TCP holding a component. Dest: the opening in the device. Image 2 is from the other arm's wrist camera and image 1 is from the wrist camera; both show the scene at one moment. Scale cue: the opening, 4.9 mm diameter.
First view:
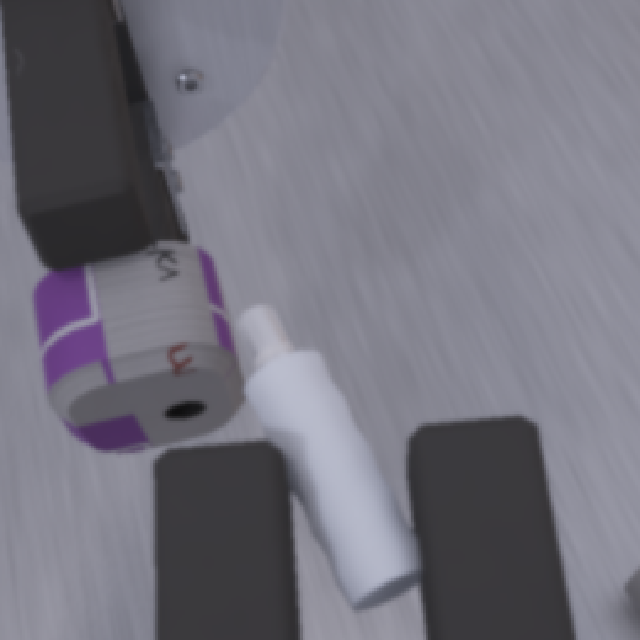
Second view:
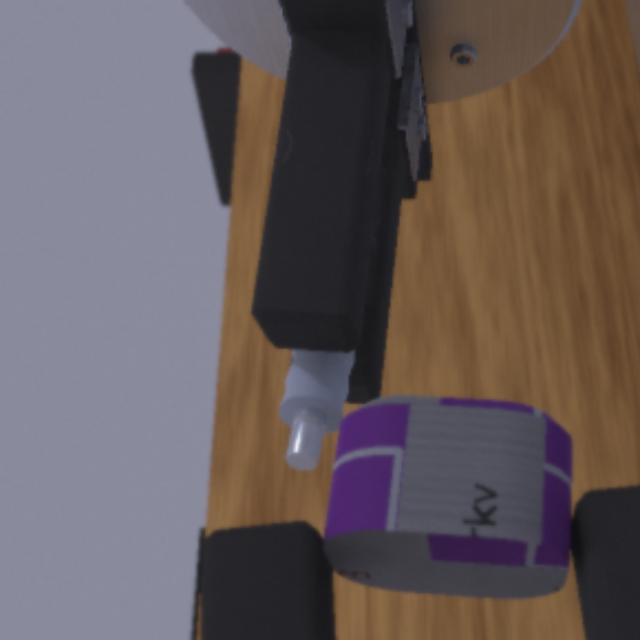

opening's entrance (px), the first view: [185, 410]
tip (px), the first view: [254, 316]
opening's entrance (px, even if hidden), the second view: [470, 447]
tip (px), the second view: [301, 461]
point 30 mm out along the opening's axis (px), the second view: [486, 240]
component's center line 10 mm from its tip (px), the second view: [313, 402]
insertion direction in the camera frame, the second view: [-0.08, 0.90, -0.43]
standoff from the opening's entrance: 1 mm
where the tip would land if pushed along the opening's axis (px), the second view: [300, 471]
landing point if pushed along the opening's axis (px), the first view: [251, 305]

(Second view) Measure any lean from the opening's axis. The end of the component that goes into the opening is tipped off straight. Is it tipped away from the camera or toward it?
toward

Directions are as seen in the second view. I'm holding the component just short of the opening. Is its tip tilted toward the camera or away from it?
Toward the camera.

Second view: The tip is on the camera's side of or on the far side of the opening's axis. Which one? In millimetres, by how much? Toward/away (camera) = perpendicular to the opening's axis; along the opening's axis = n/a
14 mm to the far side

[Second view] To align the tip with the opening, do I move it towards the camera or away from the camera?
towards

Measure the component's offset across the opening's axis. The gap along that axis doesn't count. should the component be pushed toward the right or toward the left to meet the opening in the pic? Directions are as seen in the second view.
toward the right

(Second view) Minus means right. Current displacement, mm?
21 mm

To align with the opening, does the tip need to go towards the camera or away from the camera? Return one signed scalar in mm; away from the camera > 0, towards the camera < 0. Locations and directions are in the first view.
23

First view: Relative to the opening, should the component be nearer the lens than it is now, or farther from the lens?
Farther
